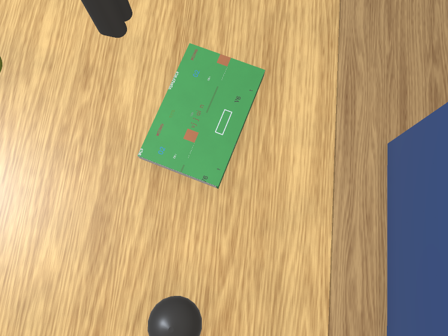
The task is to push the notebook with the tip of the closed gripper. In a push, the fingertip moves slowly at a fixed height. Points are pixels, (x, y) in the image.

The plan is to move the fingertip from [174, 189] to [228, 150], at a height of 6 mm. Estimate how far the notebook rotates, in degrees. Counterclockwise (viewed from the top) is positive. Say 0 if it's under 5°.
27
